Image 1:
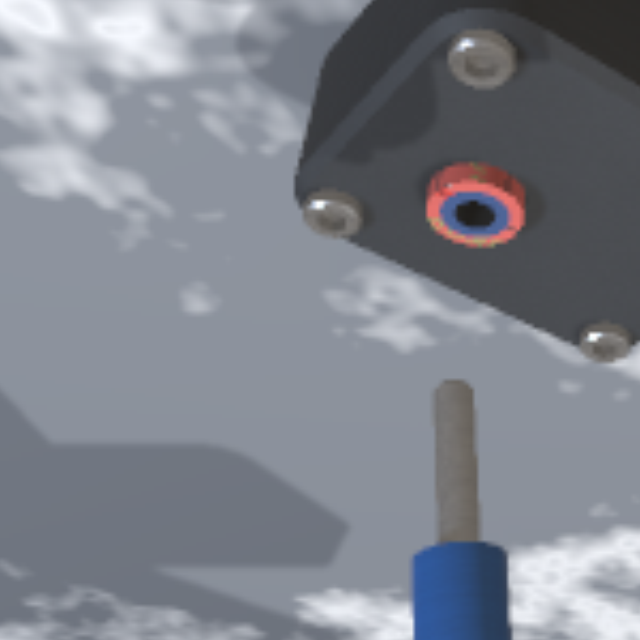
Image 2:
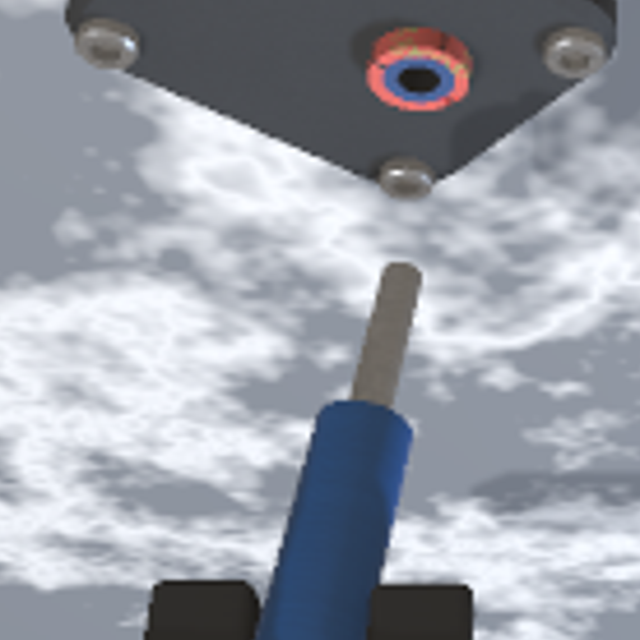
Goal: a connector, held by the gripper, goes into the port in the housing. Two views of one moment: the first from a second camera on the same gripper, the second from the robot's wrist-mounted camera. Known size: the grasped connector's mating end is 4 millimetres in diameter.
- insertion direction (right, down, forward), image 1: [0.00, -0.79, 0.61]

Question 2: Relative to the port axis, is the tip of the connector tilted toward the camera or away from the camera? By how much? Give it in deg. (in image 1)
toward, 6°
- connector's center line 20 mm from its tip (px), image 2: [359, 447]
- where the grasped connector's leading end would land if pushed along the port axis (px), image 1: [475, 209]
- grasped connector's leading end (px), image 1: [453, 386]
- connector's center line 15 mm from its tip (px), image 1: [458, 527]
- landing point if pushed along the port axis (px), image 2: [417, 84]
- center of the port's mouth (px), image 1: [475, 214]
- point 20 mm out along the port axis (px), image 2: [407, 237]
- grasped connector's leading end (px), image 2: [403, 270]
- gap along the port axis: 23 mm
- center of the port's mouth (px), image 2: [418, 79]
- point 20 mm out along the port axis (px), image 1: [456, 363]
